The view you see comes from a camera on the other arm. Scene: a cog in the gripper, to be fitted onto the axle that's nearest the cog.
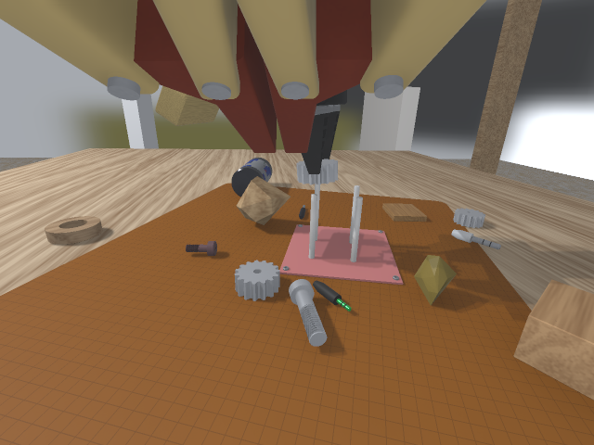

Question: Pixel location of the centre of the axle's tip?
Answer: (314, 194)
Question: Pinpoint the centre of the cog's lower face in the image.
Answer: (317, 179)
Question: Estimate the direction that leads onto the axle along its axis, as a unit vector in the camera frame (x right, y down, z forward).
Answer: [-0.03, 0.94, 0.35]
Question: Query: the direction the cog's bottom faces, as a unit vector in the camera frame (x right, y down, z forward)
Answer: [0.05, 0.94, 0.35]
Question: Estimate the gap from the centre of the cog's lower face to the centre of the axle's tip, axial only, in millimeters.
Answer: 14.3 mm
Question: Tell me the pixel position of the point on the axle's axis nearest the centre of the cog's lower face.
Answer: (315, 179)
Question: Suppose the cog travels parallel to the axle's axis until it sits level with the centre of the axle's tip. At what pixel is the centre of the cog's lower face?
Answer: (317, 194)
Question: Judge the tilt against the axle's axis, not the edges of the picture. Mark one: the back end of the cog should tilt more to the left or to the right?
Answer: right
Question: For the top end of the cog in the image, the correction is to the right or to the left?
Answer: right
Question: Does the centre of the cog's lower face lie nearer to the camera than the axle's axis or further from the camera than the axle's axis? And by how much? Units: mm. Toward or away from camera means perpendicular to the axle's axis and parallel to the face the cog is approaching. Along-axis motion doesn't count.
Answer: Can't tell exactly from this view: probably between 5.0 mm nearer and 9.0 mm further. I'd look again from closer, or from another side.
